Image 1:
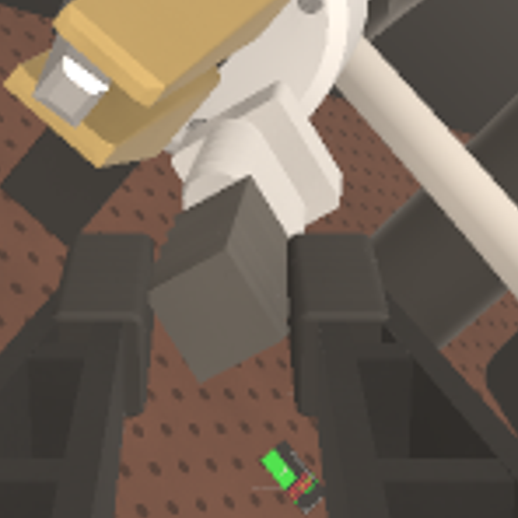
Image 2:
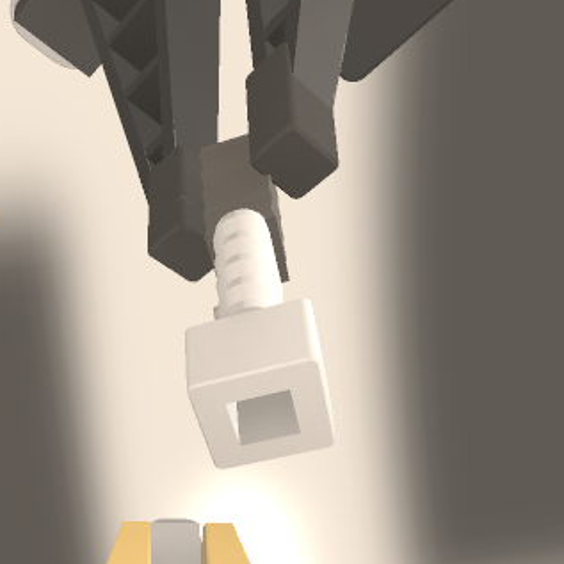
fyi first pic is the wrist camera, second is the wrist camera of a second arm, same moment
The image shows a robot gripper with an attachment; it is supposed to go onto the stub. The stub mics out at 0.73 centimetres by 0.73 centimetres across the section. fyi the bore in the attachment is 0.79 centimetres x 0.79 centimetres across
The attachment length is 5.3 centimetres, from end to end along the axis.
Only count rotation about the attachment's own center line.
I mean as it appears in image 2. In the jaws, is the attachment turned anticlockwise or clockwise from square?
Clockwise
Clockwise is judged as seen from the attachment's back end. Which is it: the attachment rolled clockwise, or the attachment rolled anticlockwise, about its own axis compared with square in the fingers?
Anticlockwise
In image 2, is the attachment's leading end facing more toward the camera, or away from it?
Toward
